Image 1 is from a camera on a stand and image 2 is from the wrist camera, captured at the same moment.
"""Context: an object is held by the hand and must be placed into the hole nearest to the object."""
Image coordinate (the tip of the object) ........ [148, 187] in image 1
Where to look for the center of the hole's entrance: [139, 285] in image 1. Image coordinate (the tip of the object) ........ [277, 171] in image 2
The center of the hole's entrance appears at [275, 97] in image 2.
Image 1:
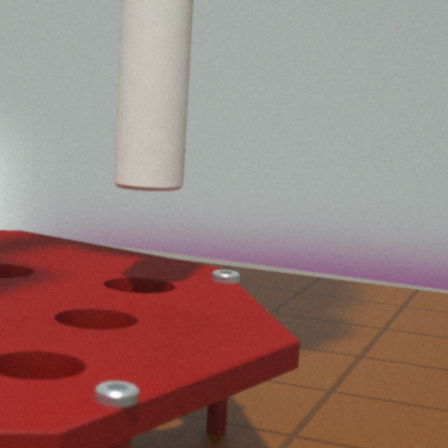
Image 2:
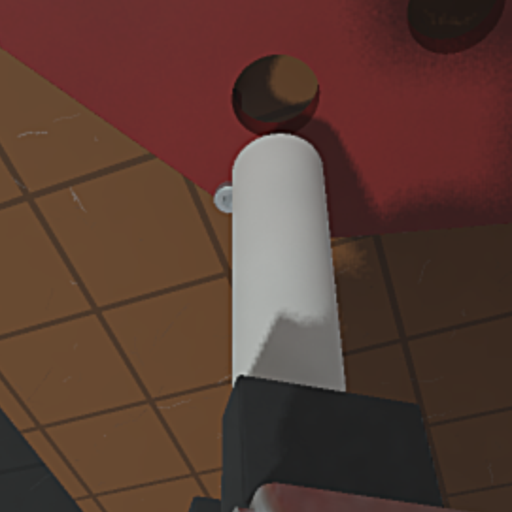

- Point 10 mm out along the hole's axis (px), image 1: [141, 243]
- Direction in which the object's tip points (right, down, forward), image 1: [-0.05, 0.98, 0.17]
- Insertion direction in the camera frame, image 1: [-0.05, 0.98, 0.18]
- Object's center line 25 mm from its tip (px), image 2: [281, 262]
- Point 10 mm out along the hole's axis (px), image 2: [276, 126]
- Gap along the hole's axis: 22.9 mm
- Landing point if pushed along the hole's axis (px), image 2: [274, 103]
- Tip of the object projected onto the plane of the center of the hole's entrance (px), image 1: [143, 284]
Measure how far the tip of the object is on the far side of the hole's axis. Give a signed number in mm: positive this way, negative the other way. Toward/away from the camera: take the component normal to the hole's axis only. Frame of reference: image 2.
1.0
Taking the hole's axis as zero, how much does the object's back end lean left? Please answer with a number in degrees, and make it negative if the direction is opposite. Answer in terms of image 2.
0
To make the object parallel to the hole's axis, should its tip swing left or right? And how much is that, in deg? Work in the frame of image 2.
0 degrees
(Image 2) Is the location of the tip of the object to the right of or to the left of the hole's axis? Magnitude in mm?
0.3 mm left
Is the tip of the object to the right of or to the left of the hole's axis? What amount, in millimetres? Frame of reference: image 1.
0.8 mm right
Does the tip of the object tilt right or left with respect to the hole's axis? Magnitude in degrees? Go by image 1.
0 degrees
